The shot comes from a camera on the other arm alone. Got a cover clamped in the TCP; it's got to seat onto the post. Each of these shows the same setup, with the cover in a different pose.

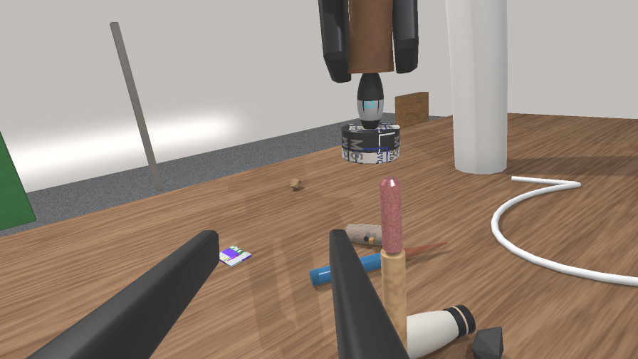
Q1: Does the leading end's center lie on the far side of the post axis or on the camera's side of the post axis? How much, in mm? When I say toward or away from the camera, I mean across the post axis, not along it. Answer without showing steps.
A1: Camera's side, 9 mm
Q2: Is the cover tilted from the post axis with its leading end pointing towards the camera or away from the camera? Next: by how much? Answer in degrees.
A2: Away, 0.1°
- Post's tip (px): (390, 178)
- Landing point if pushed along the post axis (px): (371, 186)

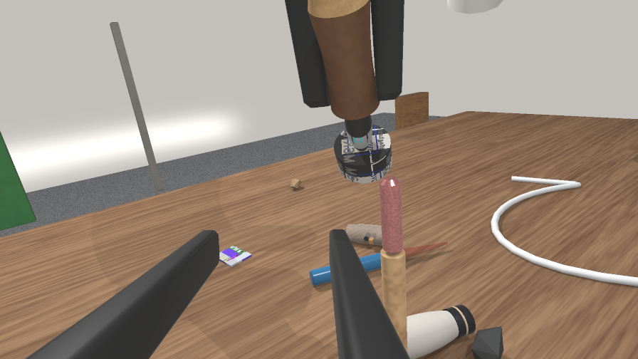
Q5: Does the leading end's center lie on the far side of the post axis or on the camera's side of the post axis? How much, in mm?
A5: Camera's side, 3 mm
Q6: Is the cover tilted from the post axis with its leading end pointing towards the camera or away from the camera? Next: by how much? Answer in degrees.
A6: Away, 32.7°
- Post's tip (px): (390, 178)
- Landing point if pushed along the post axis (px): (366, 181)

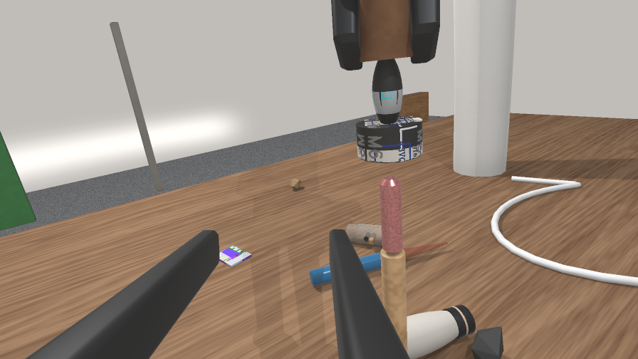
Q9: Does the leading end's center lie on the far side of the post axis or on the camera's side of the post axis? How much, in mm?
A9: Camera's side, 20 mm
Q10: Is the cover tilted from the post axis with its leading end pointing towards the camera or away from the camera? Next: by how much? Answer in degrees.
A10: 0.0°
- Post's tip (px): (390, 178)
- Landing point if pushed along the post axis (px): (391, 197)

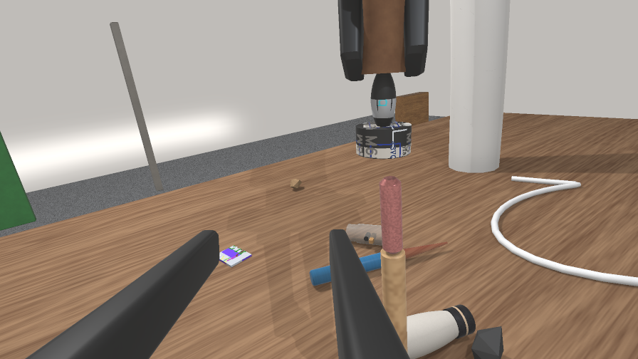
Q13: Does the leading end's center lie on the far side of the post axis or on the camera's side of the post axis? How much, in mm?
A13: Camera's side, 1 mm
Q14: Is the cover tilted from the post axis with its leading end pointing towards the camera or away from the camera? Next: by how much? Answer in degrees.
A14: Towards, 1.8°
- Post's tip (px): (390, 178)
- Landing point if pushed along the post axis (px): (384, 178)

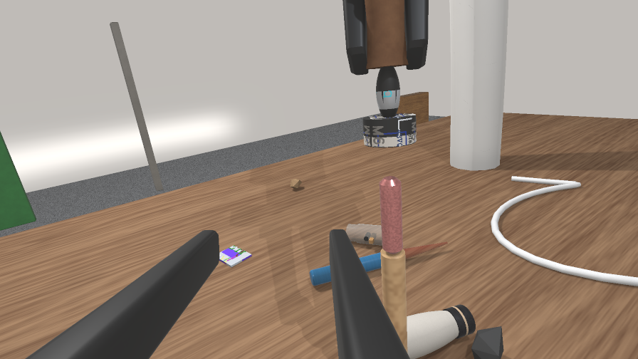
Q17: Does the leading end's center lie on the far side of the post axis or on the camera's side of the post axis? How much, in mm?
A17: Far side, 7 mm
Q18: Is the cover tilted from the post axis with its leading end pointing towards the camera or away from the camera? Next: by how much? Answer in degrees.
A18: Towards, 3.7°
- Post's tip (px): (390, 178)
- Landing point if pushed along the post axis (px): (390, 172)

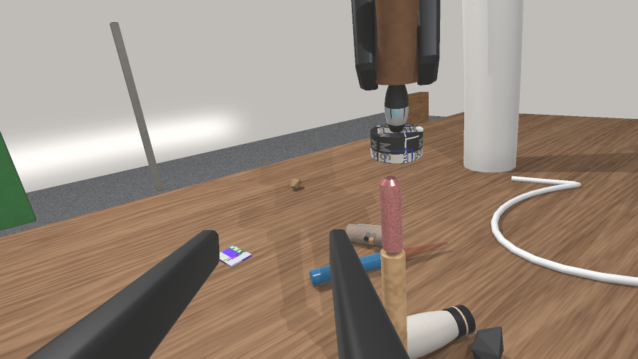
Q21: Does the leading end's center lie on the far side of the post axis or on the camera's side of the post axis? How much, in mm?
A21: Far side, 8 mm
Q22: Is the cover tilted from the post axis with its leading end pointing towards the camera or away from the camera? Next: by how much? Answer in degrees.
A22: Away, 5.0°
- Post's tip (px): (390, 178)
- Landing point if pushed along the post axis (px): (396, 171)

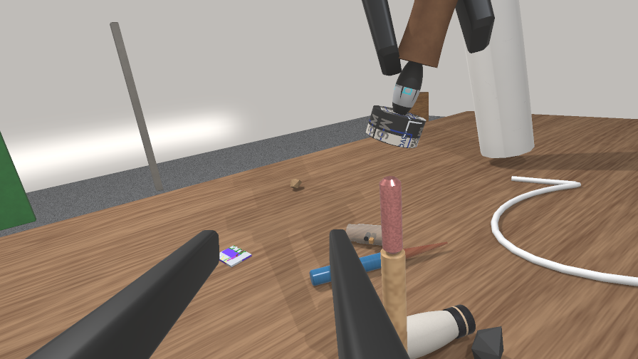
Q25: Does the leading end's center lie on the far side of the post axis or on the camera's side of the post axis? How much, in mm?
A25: Far side, 4 mm
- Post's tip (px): (390, 178)
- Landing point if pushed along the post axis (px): (392, 174)
